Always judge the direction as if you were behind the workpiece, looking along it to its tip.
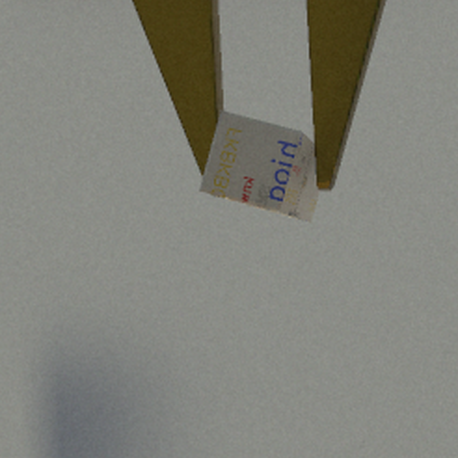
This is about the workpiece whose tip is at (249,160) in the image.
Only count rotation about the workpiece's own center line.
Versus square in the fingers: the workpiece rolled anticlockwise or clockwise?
Anticlockwise
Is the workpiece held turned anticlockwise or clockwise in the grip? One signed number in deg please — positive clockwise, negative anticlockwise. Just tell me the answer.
-18
